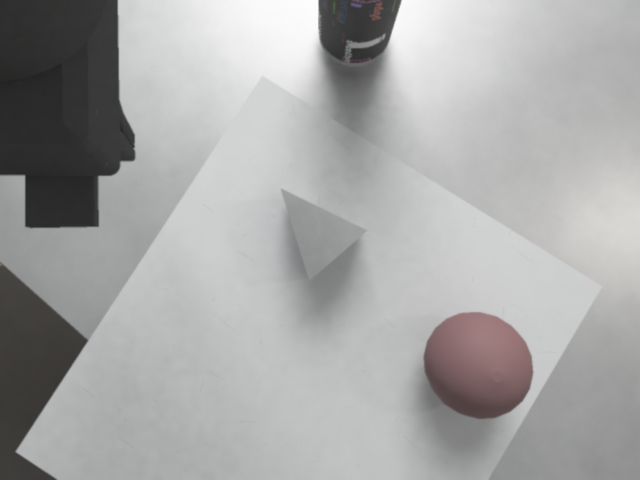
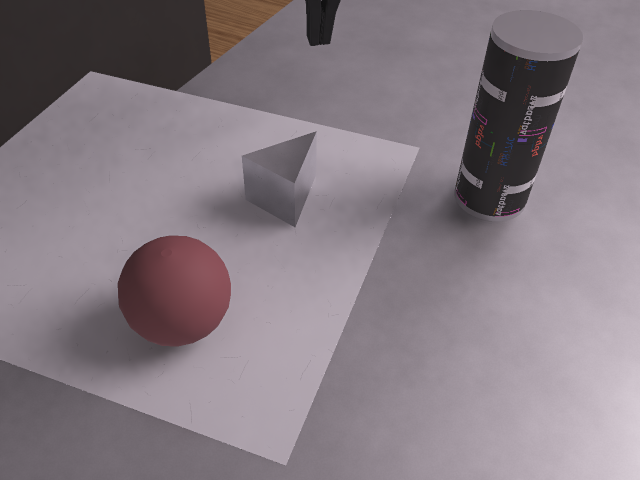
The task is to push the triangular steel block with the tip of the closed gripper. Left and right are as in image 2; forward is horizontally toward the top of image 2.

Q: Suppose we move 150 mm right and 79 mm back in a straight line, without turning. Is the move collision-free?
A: No.
